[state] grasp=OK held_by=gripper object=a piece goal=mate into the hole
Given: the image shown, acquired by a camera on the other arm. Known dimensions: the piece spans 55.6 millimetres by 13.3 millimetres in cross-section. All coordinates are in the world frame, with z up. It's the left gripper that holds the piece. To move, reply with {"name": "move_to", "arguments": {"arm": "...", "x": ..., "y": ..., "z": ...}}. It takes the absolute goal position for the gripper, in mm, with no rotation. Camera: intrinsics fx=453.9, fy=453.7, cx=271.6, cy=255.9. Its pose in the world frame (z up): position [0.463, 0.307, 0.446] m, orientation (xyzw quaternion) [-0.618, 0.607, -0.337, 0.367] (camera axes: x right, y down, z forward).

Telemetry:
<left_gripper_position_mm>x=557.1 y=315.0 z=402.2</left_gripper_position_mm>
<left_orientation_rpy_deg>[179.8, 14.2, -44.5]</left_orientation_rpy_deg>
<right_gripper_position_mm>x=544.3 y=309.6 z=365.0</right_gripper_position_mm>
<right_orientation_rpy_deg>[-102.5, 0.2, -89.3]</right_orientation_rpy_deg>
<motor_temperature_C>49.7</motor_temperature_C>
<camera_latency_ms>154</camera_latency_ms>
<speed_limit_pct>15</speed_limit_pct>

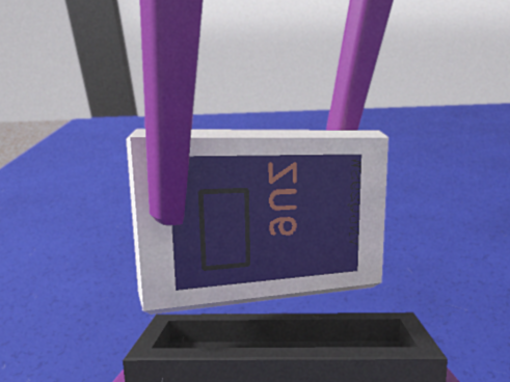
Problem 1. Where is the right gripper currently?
x=544.3 y=309.6 z=365.0

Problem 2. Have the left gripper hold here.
{"name": "move_to", "arguments": {"arm": "left", "x": 557.1, "y": 315.0, "z": 402.2}}

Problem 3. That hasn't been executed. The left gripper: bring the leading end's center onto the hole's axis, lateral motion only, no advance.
{"name": "move_to", "arguments": {"arm": "left", "x": 554.1, "y": 310.4, "z": 403.0}}
